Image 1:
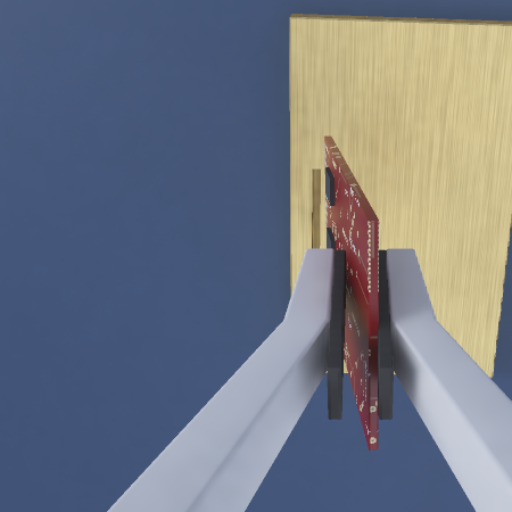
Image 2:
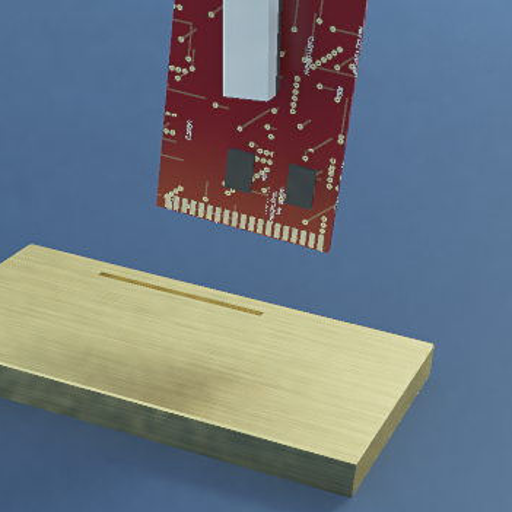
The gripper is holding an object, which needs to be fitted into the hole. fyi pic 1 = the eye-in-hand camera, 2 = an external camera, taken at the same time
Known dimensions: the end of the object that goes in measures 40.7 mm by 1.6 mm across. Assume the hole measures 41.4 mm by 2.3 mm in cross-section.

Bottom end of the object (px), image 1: (329, 219)
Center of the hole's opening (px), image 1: (315, 240)
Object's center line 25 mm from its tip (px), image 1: (342, 256)
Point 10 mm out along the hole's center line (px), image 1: (313, 255)
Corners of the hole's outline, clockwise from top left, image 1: (312, 168), (321, 169), (319, 307), (311, 306)
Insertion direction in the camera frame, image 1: [0.00, -0.38, 0.93]
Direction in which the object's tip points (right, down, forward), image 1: [-0.15, -0.32, 0.93]
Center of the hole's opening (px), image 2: (179, 293)
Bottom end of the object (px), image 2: (241, 227)
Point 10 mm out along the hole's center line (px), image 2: (183, 253)
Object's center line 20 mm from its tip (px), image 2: (251, 148)
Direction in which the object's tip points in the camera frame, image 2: [-0.09, 0.87, 0.48]
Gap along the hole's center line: 21.3 mm
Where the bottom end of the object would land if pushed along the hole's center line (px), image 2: (232, 314)
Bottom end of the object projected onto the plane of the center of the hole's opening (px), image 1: (332, 189)
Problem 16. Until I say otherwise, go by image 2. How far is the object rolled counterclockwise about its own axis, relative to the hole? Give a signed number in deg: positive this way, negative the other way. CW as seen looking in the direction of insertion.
2
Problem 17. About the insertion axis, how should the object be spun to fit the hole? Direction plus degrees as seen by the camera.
CW 2°
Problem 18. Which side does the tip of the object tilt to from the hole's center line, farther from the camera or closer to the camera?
Farther
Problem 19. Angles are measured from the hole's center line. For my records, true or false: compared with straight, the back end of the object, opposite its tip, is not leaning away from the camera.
True
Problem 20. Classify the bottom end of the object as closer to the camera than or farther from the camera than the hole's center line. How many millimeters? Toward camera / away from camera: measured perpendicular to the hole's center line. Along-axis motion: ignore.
9.1 mm closer
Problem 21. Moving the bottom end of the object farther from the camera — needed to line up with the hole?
Yes
